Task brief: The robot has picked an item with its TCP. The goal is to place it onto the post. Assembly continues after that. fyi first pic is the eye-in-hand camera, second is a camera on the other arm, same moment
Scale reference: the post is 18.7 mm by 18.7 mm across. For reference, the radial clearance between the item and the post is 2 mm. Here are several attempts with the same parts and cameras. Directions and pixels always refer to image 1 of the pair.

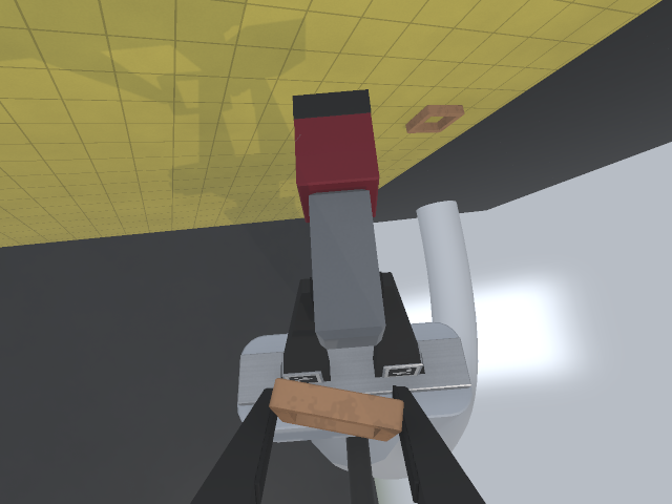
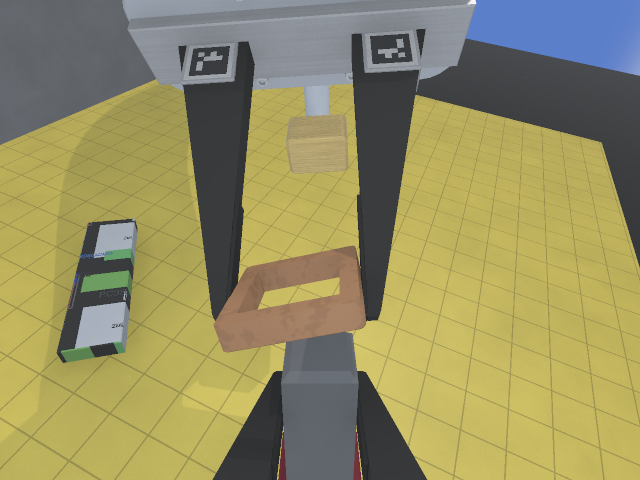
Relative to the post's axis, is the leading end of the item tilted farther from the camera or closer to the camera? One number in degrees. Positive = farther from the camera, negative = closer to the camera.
6
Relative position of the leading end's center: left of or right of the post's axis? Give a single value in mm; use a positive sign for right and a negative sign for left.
-4.8
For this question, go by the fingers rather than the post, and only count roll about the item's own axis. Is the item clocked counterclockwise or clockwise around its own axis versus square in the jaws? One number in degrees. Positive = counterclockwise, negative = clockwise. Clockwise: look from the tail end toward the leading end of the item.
0
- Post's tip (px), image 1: (351, 342)
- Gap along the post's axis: 14.7 mm

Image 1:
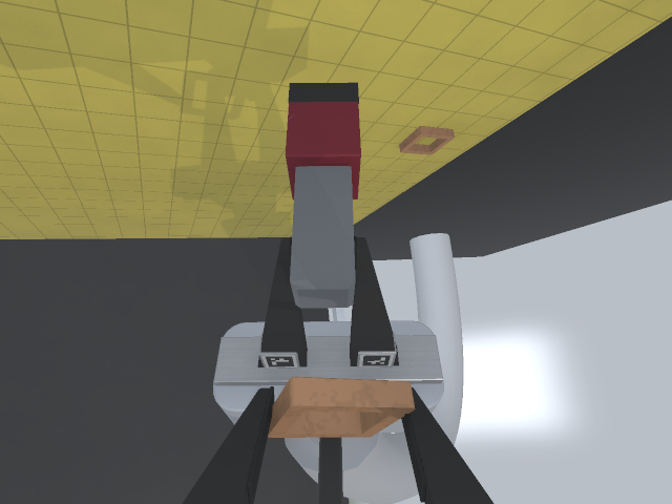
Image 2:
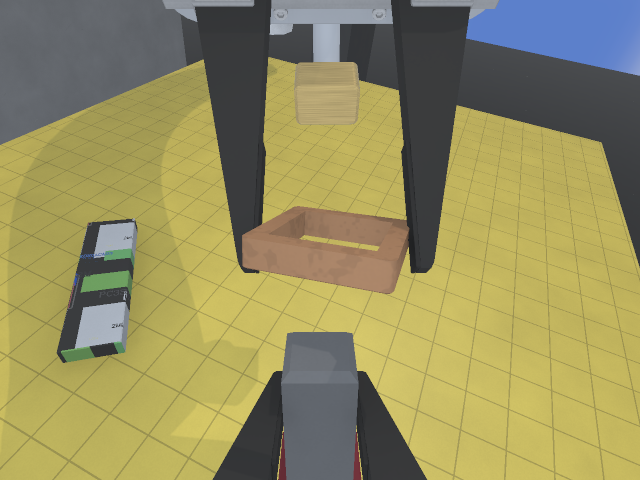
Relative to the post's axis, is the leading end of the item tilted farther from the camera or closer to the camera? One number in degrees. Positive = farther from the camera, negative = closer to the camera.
7
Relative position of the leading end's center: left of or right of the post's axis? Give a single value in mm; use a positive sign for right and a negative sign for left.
3.2
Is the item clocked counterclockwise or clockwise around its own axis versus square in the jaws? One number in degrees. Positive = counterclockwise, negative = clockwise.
-18
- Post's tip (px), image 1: (323, 299)
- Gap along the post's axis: 28.2 mm

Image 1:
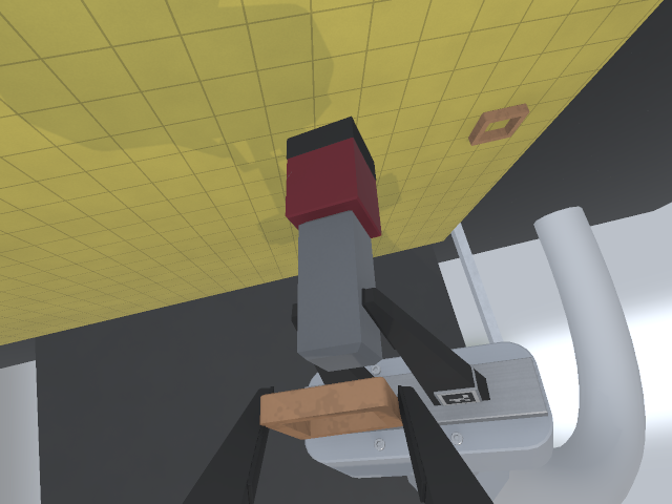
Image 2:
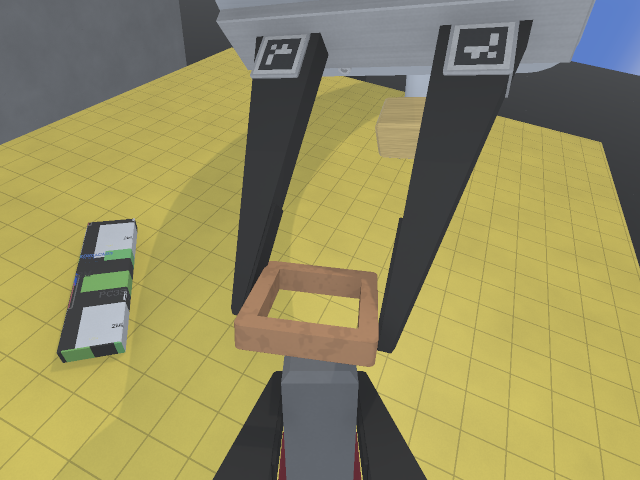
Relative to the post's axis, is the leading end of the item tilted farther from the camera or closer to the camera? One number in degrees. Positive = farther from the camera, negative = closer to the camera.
2
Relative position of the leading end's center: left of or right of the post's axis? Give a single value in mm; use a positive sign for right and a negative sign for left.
-2.0
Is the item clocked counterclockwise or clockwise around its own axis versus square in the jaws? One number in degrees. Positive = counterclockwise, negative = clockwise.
15
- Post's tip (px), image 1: (341, 362)
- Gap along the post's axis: 9.7 mm

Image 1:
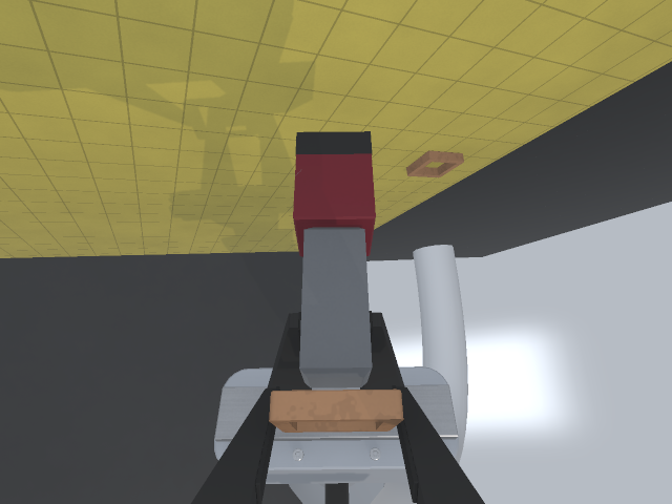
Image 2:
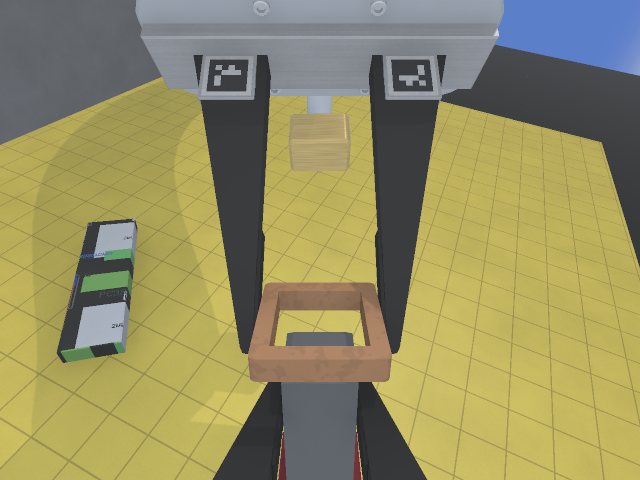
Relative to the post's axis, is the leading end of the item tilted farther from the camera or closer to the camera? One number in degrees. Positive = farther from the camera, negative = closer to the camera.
0
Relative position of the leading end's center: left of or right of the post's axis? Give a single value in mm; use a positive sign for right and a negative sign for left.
0.0
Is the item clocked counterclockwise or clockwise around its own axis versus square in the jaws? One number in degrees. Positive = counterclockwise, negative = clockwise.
0
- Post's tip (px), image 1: (335, 382)
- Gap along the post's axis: 4.5 mm
